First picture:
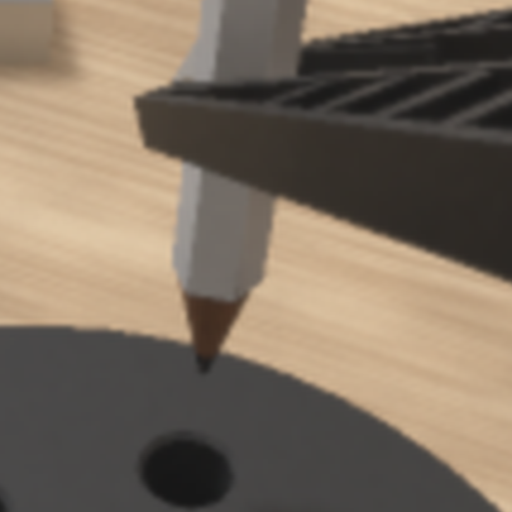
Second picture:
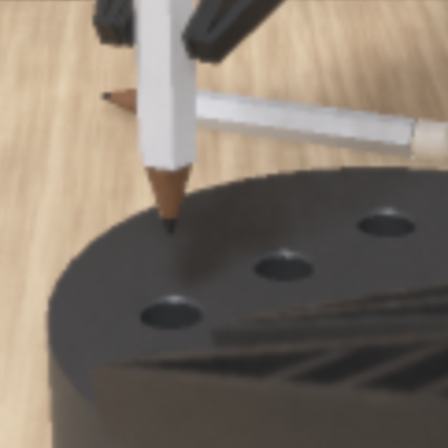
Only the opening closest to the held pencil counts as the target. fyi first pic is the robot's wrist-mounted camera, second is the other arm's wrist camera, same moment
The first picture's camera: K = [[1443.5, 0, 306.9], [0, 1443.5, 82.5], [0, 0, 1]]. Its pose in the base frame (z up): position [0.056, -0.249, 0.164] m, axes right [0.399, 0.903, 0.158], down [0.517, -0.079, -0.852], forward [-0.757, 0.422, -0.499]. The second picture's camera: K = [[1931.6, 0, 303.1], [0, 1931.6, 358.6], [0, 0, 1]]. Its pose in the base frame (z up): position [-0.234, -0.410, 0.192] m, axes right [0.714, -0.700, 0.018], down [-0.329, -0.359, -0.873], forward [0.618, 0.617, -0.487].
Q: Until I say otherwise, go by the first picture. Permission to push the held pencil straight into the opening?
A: Yes. It's lined up and straight, so push it straight in.

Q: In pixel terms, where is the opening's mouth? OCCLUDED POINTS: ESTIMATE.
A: [189, 468]

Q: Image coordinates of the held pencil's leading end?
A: [203, 371]

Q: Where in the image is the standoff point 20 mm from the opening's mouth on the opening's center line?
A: [211, 332]

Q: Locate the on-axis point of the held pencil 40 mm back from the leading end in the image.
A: [248, 46]

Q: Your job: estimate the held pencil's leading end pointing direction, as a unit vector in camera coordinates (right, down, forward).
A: [-0.14, 0.86, 0.49]

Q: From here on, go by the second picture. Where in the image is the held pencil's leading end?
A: [170, 232]

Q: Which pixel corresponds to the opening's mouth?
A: [171, 312]

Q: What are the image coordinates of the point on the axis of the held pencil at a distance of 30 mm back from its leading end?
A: [165, 57]

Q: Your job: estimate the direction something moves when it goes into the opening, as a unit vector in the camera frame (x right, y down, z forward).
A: [-0.02, 0.87, 0.49]

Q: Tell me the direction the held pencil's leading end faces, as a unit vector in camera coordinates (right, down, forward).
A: [-0.01, 0.86, 0.51]

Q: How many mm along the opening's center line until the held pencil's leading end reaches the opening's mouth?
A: 14.5 mm

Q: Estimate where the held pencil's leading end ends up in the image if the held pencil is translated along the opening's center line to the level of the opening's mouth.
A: [171, 312]

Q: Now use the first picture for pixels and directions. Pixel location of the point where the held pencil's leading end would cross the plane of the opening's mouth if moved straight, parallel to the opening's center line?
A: [187, 468]
